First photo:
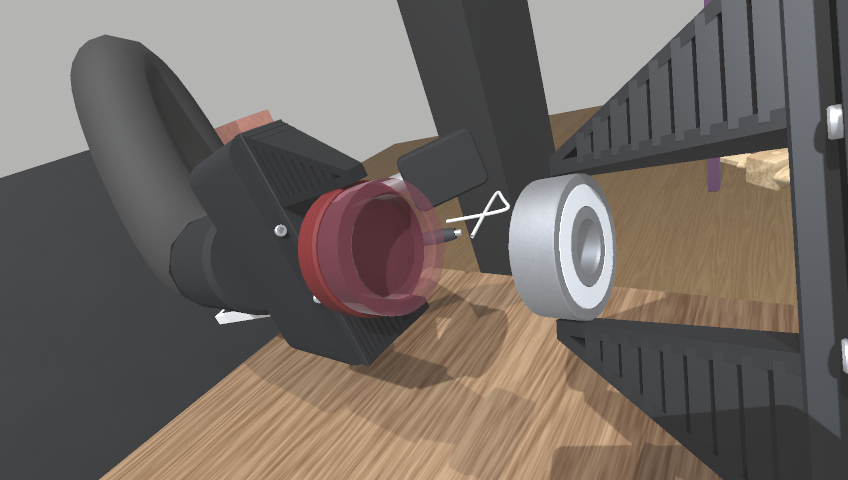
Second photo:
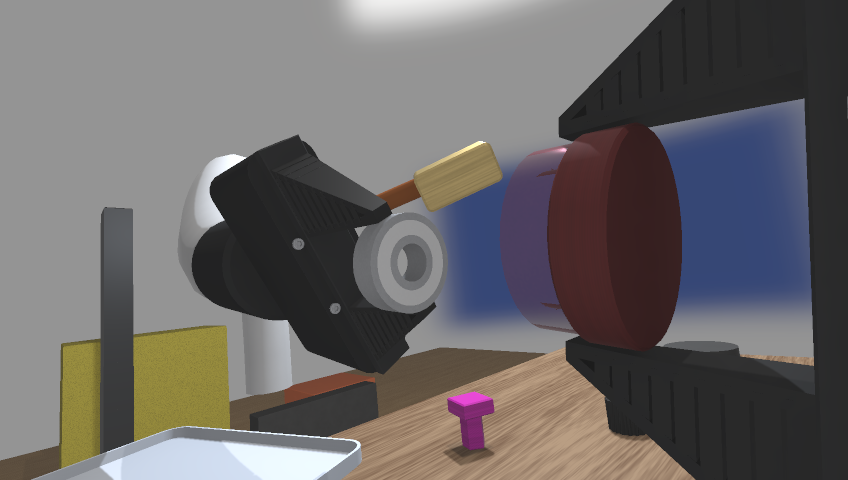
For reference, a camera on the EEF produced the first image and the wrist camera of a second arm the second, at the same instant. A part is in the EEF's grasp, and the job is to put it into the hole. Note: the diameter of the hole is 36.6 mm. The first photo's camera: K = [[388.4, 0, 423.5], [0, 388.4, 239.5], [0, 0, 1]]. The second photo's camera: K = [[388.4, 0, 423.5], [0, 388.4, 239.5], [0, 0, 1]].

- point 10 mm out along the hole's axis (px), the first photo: (417, 244)
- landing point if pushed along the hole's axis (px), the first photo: (414, 255)
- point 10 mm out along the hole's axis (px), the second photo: (521, 240)
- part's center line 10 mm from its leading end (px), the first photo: (584, 246)
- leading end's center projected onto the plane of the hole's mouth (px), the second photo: (543, 265)
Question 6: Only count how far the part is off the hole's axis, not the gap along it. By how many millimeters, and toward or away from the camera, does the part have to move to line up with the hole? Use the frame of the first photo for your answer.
8 mm toward the camera.
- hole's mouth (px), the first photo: (397, 246)
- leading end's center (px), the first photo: (547, 247)
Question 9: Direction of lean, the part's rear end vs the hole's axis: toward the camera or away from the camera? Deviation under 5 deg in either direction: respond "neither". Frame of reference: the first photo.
neither
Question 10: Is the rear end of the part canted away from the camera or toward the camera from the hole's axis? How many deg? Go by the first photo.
0 deg
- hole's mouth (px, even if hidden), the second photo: (553, 239)
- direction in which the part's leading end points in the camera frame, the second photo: [0.67, -0.05, -0.74]
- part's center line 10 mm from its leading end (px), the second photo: (395, 262)
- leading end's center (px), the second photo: (412, 262)
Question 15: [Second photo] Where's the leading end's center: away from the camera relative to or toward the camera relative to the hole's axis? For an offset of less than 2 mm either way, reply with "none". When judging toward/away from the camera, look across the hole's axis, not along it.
toward
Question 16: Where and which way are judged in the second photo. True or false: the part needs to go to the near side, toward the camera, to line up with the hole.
False
